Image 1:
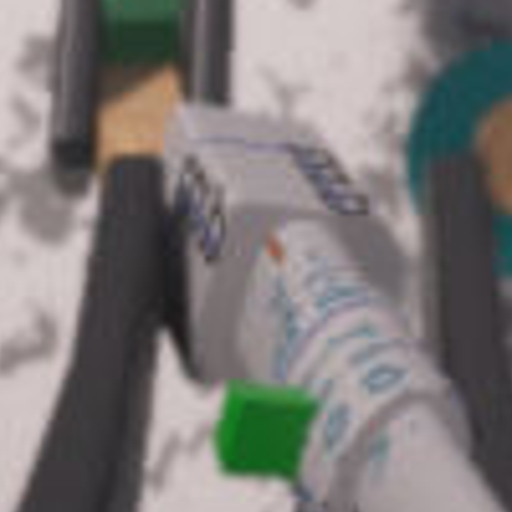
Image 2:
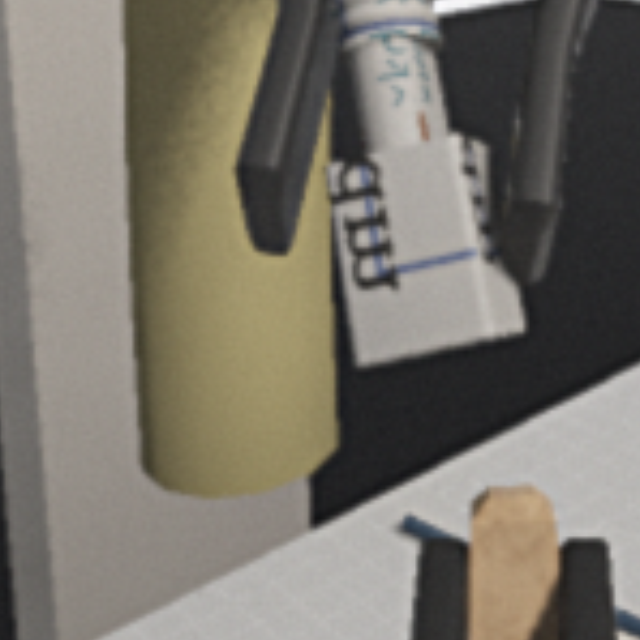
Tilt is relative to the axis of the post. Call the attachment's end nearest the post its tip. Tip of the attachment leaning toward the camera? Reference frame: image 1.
Yes

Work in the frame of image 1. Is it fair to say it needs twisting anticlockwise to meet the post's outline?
Yes

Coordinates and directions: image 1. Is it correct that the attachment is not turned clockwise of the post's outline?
No

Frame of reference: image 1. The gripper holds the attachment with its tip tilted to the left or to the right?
The tip is tilted to the left.

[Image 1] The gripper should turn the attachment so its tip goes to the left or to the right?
So the tip goes to the right.

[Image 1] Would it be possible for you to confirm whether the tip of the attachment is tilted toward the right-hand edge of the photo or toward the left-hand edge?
It is tilted toward the left-hand edge.

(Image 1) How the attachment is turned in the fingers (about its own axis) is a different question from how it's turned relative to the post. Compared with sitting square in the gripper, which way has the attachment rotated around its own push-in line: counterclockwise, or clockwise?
It has rotated clockwise, by 16 degrees.

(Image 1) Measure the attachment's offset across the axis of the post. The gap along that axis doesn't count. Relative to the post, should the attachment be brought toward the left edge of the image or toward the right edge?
It should be brought toward the left edge.

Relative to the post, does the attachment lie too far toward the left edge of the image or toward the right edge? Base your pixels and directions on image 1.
It lies too far toward the right edge.

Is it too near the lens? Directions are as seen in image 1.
Yes

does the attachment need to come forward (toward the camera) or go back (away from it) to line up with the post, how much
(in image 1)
back, 1.4 mm
